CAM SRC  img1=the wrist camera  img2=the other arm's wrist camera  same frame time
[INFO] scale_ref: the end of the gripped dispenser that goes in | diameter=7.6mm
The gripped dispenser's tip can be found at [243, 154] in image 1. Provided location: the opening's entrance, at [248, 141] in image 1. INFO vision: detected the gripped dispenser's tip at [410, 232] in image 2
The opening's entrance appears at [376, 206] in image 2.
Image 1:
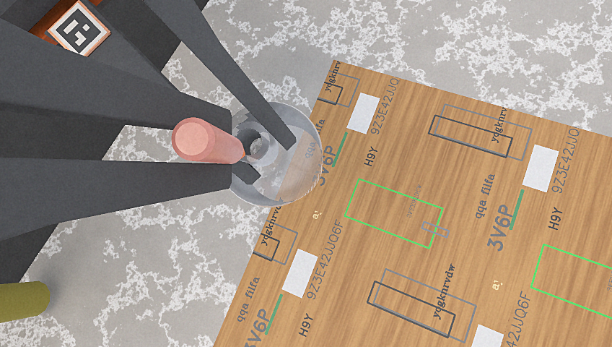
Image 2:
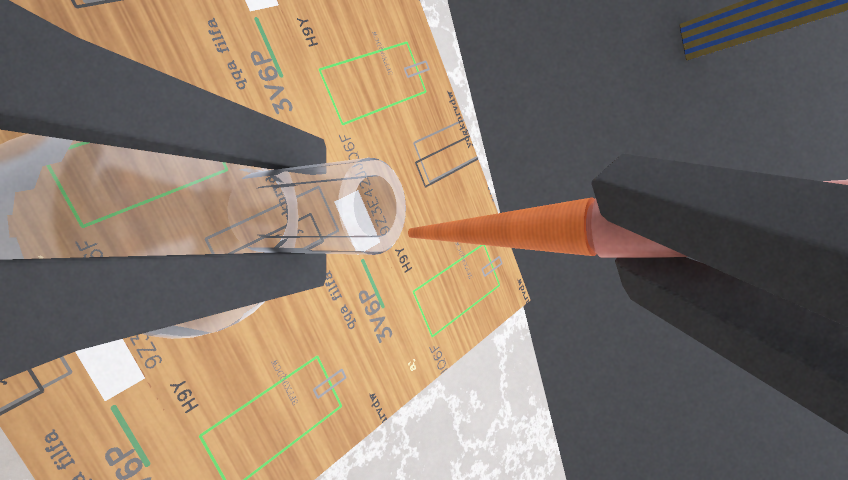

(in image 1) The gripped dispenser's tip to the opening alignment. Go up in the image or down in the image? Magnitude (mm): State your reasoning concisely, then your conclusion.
Leading end at [243, 154], opening at [248, 141]
Gap along the axis ≈ 4.8 mm
Pushed straight in, it lands at [245, 155]
Its miss has a component of 13.7 px down in the image
Scale that way ≈ 2.7 px/mm
Offset = 13.7 / 2.7 = 5.1 mm
So: 5.1 mm up

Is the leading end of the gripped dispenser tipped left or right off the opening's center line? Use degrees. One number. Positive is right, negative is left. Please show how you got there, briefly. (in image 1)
Leading end at [243, 154]
50 mm back along its center line: [215, 145]
If it were straight, that would be at [199, 136]
The difference has a component of 15.1 px right
At about 4.26 px/mm, that's 15.1 / 4.26 = 3.5 mm
Its back end leans asin(3.5 / 50) = 4° that way, so its leading end points left
So: -4

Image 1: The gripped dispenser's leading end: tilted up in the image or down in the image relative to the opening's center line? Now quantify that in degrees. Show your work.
Leading end at [243, 154]
50 mm back along its center line: [215, 145]
If it were straight, that would be at [199, 136]
The difference has a component of 9.3 px down in the image
At about 4.31 px/mm, that's 9.3 / 4.31 = 2.2 mm
Its back end leans asin(2.2 / 50) = 3° that way, so its leading end points up in the image
So: 3° up
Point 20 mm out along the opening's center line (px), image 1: [237, 134]
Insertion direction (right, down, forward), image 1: [0.04, 0.03, 1.00]
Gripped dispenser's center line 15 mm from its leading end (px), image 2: [496, 230]
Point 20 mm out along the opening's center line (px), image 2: [482, 200]
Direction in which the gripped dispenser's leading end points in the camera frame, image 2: [-0.83, 0.02, 0.56]
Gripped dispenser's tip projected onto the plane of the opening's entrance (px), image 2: [388, 233]

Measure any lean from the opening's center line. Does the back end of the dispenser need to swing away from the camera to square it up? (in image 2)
No

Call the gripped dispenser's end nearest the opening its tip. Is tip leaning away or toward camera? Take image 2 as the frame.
toward
